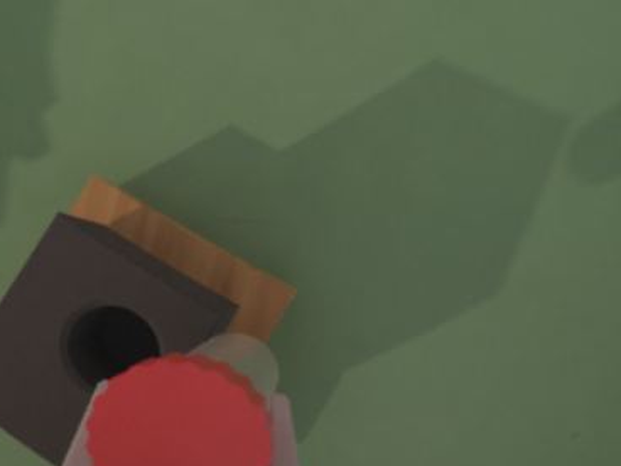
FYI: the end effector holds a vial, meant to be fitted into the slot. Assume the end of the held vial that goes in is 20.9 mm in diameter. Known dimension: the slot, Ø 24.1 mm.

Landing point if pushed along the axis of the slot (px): [235, 371]
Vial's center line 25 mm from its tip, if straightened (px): [222, 388]
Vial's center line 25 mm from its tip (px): [222, 388]

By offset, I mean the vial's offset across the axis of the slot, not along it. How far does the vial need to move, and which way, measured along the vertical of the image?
2.7 mm toward the top

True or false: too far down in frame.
True
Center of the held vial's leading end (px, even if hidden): [235, 372]
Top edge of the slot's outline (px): [112, 306]
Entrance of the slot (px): [111, 350]

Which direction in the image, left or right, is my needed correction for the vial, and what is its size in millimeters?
Left, 30.9 mm

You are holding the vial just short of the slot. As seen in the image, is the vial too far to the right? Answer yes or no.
Yes
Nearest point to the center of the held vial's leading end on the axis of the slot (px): [109, 351]
